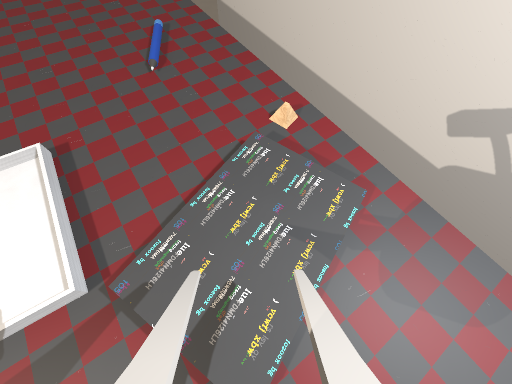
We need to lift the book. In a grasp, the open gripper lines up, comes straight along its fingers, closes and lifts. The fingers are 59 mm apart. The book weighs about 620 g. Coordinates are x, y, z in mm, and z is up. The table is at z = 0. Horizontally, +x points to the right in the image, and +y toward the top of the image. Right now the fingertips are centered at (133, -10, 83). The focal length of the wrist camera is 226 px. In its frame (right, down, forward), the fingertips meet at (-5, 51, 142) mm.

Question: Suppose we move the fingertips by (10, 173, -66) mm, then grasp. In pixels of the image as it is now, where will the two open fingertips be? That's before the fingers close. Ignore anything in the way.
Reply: (234, 137) and (281, 138)

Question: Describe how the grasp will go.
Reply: It slips out as the fingers close.

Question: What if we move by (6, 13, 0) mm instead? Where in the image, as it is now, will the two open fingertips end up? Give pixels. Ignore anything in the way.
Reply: (211, 252) and (300, 251)

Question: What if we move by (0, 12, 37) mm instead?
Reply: (189, 235) and (304, 234)

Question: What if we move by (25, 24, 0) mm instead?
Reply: (240, 235) and (326, 235)

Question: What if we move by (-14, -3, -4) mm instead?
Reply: (179, 278) and (271, 276)
